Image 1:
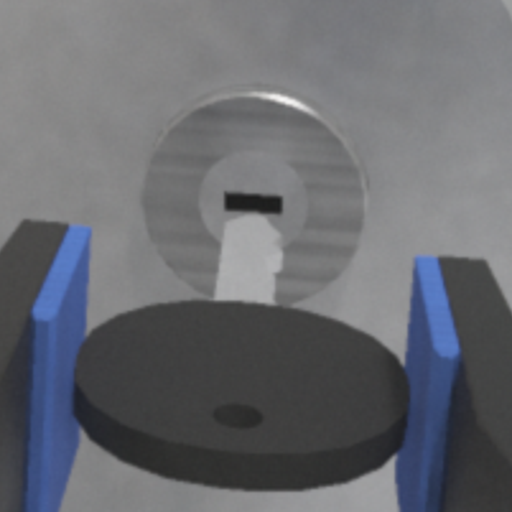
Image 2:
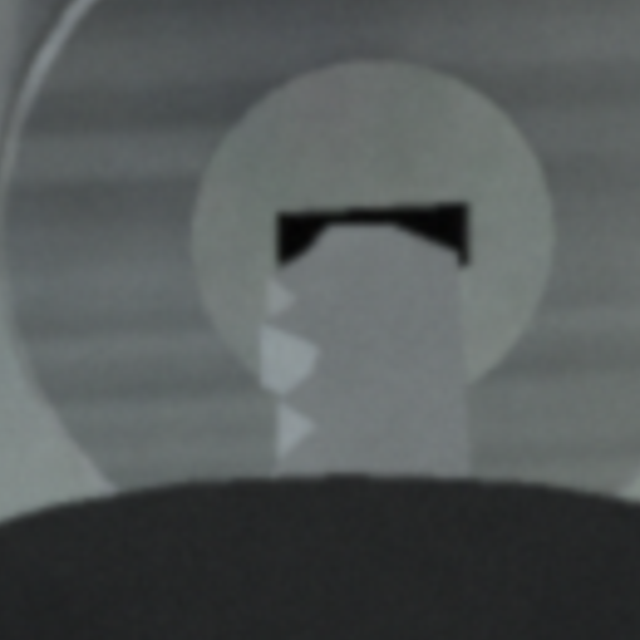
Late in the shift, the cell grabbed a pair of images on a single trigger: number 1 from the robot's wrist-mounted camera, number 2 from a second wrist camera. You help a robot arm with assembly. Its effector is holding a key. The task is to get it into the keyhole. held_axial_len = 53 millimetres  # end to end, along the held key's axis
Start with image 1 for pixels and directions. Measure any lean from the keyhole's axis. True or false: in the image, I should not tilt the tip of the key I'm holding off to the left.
True
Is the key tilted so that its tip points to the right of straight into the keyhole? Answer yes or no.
no
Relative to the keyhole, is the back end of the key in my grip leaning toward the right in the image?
Yes
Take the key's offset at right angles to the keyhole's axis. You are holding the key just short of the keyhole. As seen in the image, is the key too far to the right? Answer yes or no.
Yes
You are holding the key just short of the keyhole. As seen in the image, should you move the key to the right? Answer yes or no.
No
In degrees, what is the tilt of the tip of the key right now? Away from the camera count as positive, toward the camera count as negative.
+3°
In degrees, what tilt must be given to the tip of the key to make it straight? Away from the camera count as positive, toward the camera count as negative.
-3°
